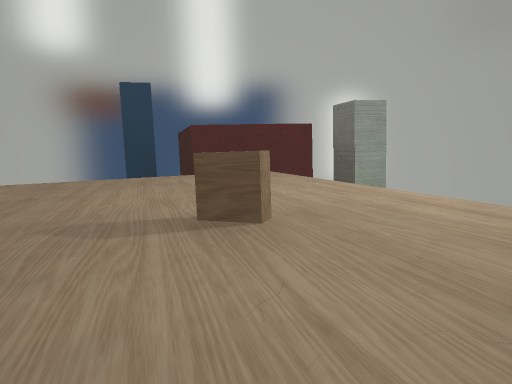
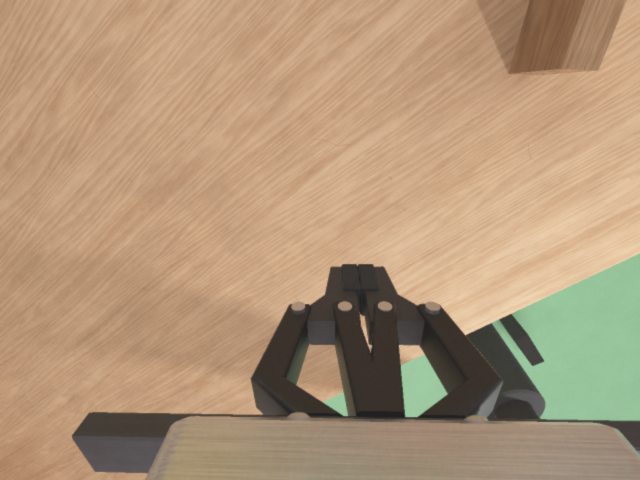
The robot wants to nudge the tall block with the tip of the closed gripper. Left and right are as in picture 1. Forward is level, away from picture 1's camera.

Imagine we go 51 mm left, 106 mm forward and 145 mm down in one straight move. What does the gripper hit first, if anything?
Nothing
